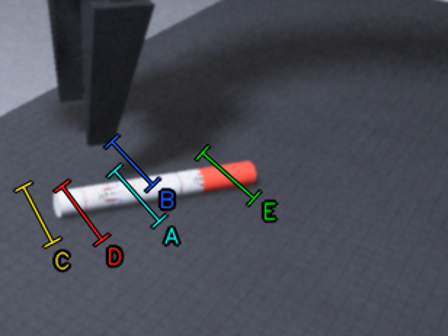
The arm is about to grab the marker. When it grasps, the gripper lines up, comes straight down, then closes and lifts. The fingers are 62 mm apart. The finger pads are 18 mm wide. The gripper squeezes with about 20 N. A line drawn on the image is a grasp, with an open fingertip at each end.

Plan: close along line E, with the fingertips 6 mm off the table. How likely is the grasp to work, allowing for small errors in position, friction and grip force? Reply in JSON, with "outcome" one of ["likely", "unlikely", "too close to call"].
{"outcome": "likely"}
